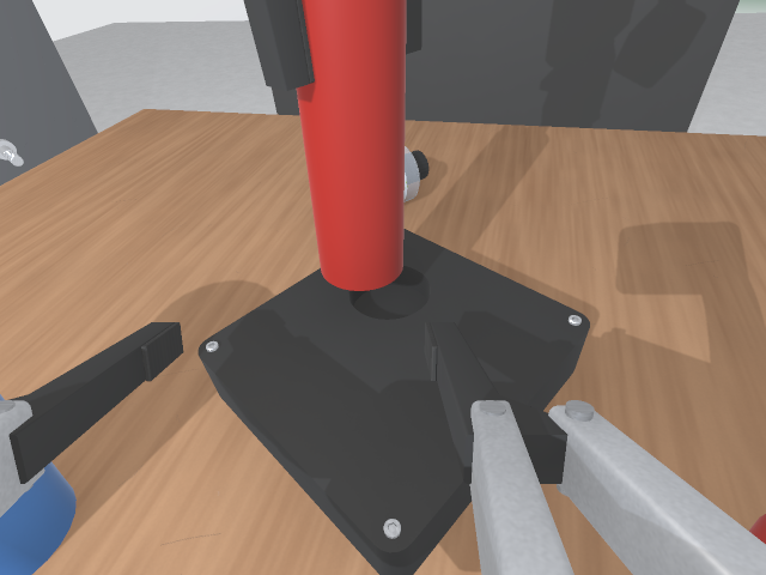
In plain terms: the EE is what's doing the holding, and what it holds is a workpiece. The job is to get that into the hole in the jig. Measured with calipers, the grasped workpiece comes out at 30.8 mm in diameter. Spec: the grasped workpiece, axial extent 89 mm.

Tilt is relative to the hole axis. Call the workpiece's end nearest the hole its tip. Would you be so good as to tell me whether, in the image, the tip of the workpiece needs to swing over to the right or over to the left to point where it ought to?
It needs to swing 3° over to the right.
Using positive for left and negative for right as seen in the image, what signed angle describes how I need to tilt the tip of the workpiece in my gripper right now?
-3°
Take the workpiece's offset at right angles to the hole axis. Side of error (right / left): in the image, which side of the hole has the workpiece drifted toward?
Left
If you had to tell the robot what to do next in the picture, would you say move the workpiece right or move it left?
I'd say move it right.
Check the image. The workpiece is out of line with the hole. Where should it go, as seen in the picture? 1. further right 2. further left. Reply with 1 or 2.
1
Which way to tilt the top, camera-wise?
Toward the camera.
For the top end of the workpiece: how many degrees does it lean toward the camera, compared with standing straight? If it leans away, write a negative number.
-2°
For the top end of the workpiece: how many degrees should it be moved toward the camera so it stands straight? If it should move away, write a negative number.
+2°
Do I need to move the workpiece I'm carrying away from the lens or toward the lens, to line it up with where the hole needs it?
I need to move it away from the lens.
